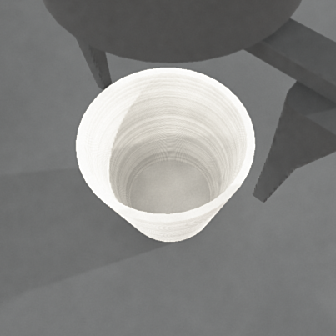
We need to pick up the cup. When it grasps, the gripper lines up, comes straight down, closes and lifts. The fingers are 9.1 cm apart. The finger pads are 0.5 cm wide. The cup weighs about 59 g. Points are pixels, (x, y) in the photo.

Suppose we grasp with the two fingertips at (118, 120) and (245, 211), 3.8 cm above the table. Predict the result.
It's held firmly, and lifts cleanly.
